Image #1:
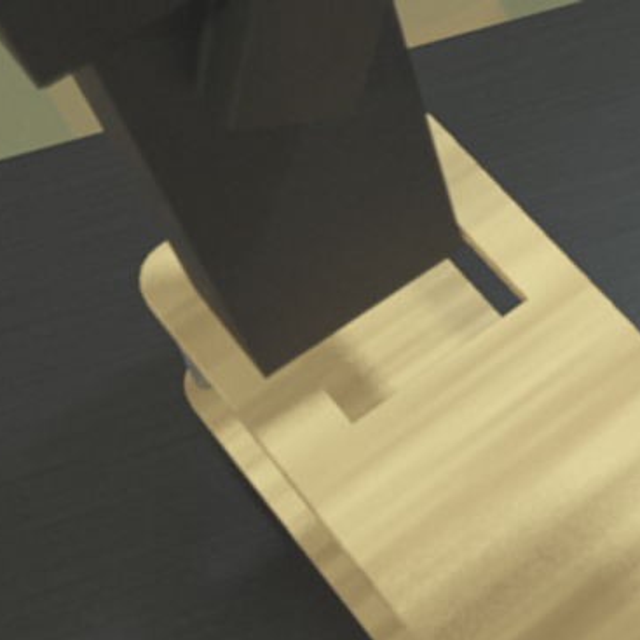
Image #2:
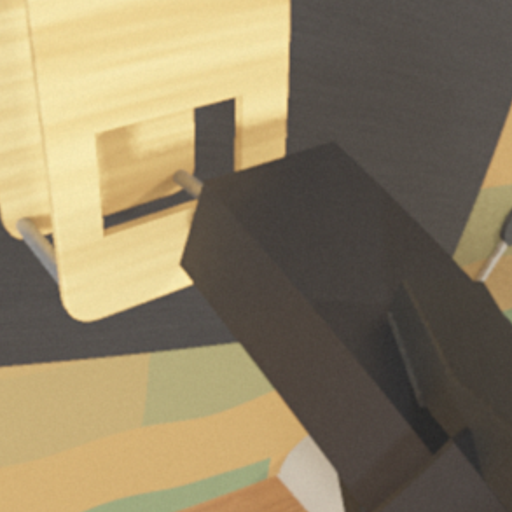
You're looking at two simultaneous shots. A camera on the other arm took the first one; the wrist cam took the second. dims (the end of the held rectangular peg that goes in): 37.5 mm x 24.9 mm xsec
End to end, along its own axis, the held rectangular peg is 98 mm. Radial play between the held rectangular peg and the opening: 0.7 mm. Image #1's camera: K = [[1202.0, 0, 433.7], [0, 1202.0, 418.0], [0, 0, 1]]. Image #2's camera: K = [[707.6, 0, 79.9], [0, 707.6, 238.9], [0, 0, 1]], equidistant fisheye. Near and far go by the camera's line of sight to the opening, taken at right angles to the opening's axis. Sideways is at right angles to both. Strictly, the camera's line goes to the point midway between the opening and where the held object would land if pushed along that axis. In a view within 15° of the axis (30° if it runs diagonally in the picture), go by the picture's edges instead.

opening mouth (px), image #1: (396, 307)
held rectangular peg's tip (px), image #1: (327, 269)
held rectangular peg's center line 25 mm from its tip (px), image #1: (277, 153)
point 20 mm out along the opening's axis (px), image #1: (393, 247)
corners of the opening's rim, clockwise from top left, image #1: (262, 315), (436, 200), (529, 299), (352, 424)
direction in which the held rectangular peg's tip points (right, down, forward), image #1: [0.22, 0.57, 0.80]
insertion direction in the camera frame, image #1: [-0.01, 0.40, 0.92]
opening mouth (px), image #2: (174, 164)
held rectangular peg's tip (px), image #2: (258, 201)
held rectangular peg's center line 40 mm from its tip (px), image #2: (375, 334)
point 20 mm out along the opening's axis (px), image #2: (223, 201)
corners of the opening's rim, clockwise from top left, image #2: (94, 133), (242, 94), (240, 191), (103, 237)
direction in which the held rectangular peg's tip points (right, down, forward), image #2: [-0.47, -0.68, 0.57]
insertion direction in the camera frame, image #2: [-0.42, -0.46, 0.78]
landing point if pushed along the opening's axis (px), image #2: (211, 169)
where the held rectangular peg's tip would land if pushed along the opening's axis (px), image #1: (334, 323)

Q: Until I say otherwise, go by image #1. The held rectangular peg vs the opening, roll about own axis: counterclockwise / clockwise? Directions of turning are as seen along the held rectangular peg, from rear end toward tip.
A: clockwise

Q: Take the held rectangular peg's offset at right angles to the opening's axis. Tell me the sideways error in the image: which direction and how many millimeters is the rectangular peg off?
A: Left, 11 mm

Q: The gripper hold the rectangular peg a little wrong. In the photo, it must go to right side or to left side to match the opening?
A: Right side

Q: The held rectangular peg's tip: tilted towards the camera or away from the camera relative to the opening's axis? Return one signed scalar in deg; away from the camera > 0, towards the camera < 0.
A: -13.3

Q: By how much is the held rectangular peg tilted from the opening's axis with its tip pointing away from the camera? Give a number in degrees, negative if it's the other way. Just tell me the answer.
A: -13.3

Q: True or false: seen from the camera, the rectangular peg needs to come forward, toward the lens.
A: False

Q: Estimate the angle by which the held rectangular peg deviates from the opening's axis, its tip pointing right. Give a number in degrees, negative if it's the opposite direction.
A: 11.6

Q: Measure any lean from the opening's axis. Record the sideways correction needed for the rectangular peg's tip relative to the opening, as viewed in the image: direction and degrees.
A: Left, 11.6°
